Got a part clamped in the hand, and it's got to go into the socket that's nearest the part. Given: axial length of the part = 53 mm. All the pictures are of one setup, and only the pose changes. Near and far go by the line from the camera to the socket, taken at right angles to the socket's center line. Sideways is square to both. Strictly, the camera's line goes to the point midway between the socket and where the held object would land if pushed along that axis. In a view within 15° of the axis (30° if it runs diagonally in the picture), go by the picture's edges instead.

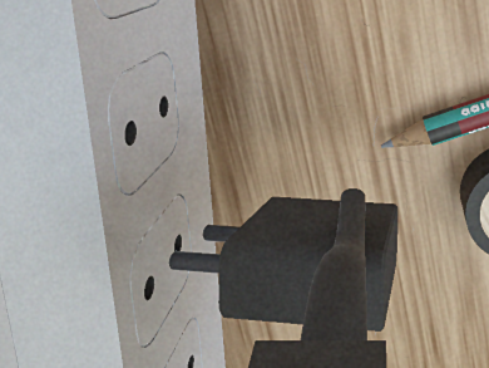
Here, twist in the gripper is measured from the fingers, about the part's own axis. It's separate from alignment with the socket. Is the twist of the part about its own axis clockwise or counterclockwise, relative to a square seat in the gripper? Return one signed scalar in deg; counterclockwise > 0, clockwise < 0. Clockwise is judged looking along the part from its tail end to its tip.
-14
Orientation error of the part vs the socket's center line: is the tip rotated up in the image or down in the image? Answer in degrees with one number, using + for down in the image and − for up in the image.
-3
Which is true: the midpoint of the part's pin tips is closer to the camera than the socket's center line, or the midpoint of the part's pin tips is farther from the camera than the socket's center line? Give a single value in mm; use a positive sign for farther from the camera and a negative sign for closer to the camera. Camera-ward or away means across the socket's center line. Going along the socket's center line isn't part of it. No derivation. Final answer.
-5
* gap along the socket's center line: 8 mm

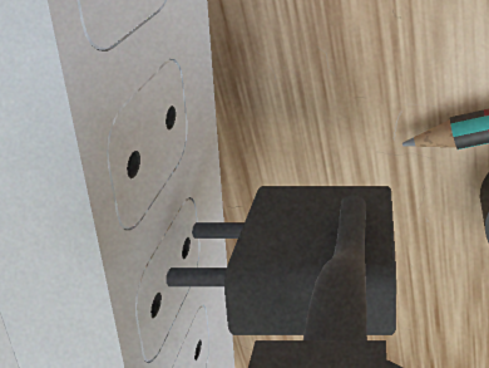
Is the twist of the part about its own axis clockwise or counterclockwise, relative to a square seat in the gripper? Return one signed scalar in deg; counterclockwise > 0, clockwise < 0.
0
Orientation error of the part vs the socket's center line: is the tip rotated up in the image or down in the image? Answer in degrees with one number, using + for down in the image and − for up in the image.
5
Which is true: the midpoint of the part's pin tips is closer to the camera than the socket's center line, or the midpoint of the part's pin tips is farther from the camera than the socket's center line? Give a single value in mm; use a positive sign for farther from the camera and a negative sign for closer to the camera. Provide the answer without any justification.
-6
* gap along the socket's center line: 3 mm

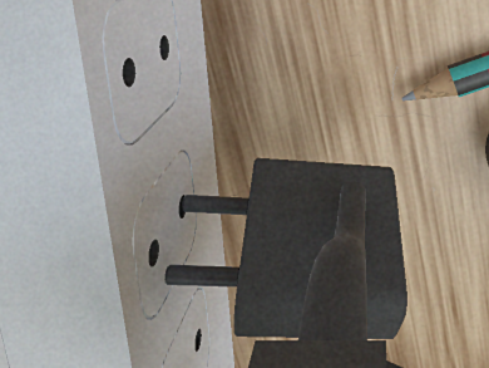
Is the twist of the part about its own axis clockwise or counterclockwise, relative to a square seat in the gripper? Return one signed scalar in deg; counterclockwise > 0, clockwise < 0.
25
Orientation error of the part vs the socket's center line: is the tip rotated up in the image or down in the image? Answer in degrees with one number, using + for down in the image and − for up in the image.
-3
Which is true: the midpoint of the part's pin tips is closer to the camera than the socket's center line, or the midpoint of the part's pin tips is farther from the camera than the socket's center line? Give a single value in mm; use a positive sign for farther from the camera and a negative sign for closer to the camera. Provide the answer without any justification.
1
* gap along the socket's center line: 1 mm

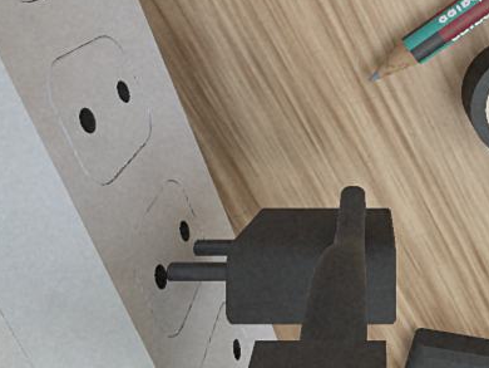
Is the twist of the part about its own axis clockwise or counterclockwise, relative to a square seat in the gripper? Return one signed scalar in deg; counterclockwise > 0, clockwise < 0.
-19
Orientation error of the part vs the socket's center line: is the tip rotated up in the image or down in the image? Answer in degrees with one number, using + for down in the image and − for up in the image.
-14
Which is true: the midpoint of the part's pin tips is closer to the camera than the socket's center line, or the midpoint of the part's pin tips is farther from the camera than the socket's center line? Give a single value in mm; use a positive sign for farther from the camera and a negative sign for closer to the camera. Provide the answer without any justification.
0
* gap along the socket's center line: 2 mm

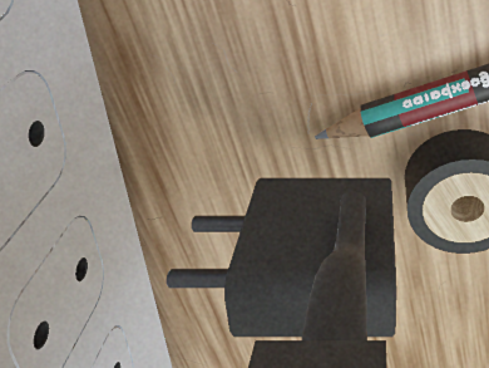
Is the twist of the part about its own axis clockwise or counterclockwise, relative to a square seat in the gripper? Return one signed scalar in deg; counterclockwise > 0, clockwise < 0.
8
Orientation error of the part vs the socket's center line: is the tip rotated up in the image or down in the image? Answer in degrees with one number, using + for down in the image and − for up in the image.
0
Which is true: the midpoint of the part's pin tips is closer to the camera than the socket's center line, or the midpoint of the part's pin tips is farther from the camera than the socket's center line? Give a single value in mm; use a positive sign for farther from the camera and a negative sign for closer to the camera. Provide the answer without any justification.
1
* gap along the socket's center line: 27 mm

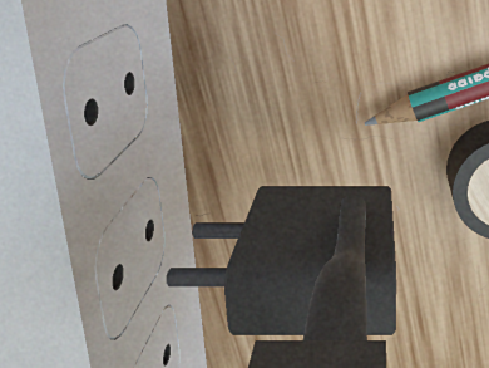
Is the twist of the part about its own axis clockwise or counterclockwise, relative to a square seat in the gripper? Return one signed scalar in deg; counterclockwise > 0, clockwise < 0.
0
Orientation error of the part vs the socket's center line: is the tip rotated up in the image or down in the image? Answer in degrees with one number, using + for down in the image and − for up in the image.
0
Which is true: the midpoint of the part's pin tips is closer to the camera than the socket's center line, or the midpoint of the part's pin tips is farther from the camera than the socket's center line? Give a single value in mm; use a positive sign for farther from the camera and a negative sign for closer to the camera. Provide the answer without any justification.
0
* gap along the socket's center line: 12 mm

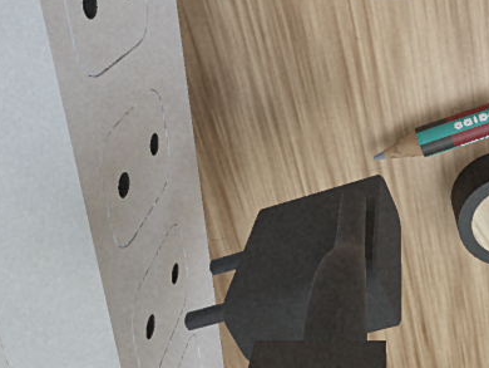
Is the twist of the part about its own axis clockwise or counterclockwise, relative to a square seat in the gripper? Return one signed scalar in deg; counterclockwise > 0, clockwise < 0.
4
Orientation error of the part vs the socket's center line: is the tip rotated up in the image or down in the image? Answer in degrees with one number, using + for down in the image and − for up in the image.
12
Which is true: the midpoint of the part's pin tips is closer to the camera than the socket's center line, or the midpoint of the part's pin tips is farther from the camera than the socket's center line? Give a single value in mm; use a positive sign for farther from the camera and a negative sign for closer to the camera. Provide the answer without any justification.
-3
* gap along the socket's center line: 11 mm

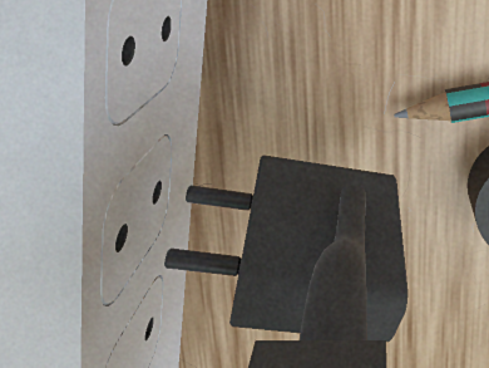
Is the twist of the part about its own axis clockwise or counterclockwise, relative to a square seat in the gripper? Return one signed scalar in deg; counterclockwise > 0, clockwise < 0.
18
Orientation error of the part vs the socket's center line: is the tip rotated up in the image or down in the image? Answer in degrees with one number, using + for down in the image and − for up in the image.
1
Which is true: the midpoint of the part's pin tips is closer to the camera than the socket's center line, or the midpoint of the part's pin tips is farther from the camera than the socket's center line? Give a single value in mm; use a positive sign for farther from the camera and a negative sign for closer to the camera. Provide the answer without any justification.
5
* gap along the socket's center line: 7 mm
